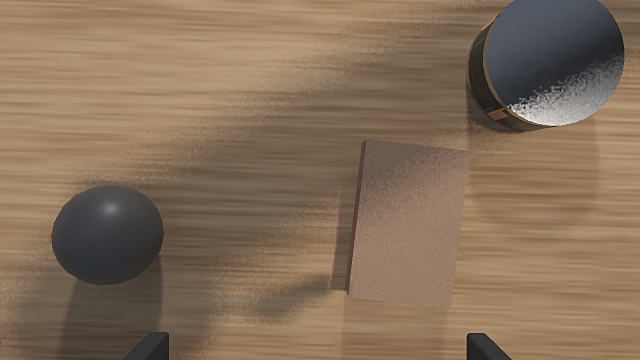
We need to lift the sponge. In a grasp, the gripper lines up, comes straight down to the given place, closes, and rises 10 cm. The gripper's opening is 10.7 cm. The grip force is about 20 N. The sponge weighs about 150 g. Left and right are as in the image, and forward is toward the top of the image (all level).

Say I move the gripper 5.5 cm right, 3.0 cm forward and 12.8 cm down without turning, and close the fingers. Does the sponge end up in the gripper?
Yes

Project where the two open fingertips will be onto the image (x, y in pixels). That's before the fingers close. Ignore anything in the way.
(321, 223) and (480, 224)

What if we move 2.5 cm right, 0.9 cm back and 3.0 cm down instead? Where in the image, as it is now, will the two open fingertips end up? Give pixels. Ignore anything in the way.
(252, 341) and (498, 342)
